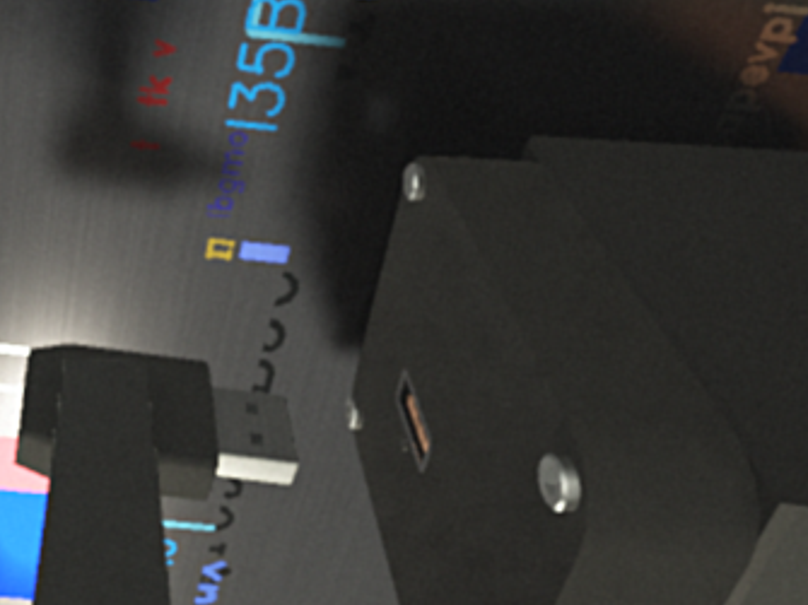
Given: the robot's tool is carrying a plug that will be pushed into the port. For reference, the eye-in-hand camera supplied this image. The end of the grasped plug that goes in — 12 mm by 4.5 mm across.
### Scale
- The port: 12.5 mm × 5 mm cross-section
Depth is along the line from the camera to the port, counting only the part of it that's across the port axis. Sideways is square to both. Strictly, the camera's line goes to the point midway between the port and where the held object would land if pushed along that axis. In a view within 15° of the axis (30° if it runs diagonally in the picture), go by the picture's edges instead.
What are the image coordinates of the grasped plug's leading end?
(288, 438)
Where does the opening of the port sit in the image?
(413, 419)
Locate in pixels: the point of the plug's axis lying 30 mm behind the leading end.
(86, 412)
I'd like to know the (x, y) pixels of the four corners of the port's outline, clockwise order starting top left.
(405, 375), (429, 442), (421, 466), (398, 398)
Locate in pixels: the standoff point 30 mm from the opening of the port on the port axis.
(216, 408)
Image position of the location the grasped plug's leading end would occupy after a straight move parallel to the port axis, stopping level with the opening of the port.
(423, 446)
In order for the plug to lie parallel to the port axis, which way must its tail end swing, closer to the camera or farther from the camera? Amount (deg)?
Farther, 5°
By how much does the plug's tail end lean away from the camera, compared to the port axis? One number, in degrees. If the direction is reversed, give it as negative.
-5
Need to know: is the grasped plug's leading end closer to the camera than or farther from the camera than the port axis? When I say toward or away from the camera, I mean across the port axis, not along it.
Closer
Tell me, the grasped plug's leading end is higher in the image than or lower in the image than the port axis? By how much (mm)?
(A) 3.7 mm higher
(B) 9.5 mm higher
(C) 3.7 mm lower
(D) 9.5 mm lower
C
